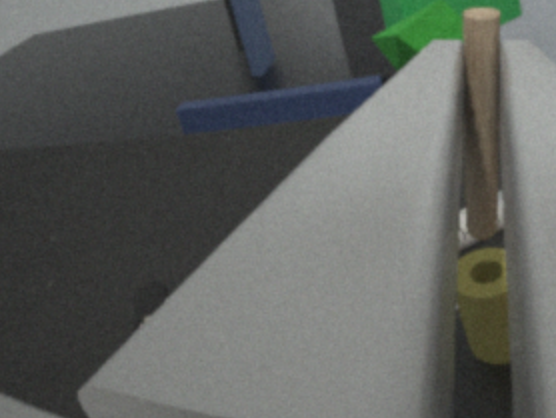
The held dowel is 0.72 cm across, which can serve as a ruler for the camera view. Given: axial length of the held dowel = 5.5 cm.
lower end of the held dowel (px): (481, 236)
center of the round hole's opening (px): (486, 271)
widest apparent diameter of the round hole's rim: 34 px
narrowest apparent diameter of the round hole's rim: 23 px
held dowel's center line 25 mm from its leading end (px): (481, 147)
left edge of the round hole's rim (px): (469, 275)
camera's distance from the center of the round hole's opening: 14.6 cm
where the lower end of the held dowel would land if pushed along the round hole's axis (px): (486, 257)
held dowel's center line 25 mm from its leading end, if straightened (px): (462, 148)
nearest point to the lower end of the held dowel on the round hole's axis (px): (481, 250)
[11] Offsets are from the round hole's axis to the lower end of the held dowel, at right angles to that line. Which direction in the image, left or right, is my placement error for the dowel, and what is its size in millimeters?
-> Right, 0.9 mm
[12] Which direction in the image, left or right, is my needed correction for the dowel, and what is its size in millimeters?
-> Left, 0.9 mm
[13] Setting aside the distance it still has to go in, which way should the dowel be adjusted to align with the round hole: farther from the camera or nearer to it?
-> Nearer
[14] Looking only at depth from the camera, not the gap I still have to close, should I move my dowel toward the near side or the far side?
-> Toward the near side.
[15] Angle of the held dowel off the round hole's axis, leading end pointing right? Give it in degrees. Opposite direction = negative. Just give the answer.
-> -10
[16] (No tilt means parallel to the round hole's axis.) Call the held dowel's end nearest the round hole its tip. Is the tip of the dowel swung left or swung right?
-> It's swung left.
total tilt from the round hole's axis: 10 degrees
